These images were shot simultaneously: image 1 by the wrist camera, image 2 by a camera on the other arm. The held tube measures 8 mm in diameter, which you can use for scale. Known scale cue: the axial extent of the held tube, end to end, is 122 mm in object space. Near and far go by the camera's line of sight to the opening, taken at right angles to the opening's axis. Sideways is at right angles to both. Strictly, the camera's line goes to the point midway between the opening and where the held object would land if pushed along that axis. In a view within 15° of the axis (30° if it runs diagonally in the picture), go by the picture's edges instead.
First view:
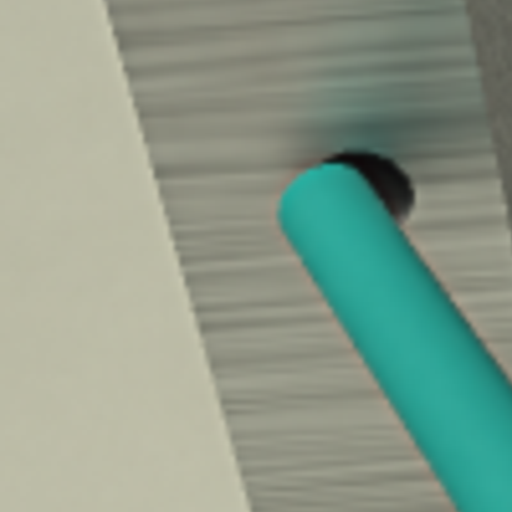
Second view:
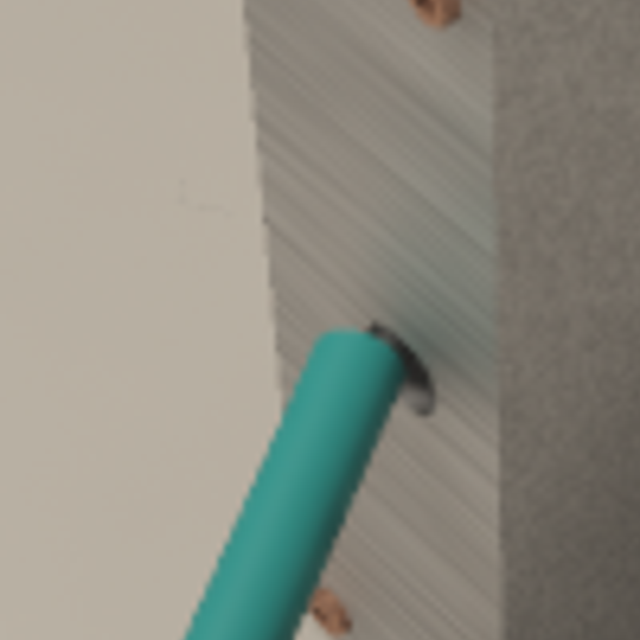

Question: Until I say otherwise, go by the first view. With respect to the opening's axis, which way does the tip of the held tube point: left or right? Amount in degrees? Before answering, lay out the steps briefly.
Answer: Tip at [324, 206]
30 mm back along its center line: [445, 385]
If it were straight, that would be at [228, 440]
The difference has a component of 181.6 px right
At about 13.71 px/mm, that's 181.6 / 13.71 = 13.2 mm
Its tail end leans asin(13.2 / 30) = 26° that way, so its tip points left
Answer: left, 26°
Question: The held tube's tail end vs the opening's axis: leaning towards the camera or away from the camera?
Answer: towards
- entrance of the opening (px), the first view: [362, 194]
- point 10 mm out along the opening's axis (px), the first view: [335, 262]
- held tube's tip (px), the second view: [359, 361]
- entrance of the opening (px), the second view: [401, 370]
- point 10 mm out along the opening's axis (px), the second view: [308, 435]
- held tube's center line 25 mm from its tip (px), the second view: [257, 598]
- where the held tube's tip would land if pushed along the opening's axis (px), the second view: [379, 347]
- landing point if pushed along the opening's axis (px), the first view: [330, 192]
